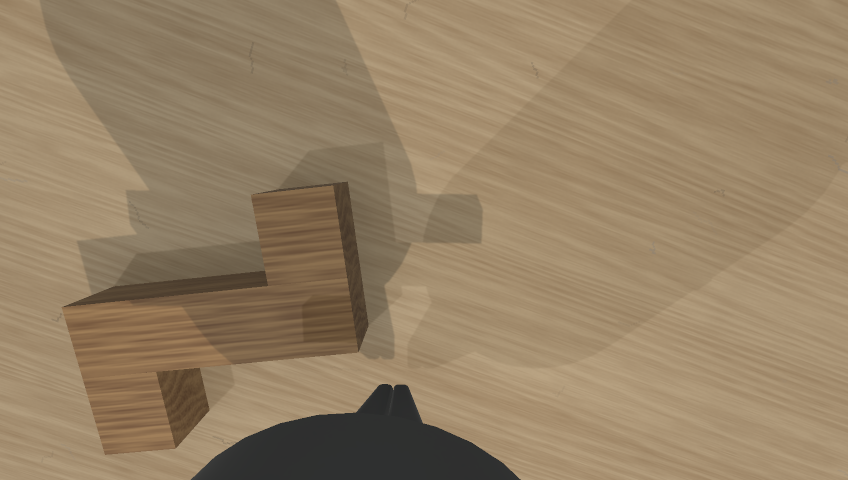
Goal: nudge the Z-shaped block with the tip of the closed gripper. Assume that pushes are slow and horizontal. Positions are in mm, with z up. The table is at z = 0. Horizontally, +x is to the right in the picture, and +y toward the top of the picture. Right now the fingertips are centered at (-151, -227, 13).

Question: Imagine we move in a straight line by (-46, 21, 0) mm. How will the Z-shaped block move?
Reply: It slides, and turns counterclockwise by about 15° (seen from above).

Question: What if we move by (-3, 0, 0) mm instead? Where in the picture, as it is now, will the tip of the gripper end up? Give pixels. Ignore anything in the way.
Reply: (382, 397)

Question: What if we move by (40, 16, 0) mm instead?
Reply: (536, 348)
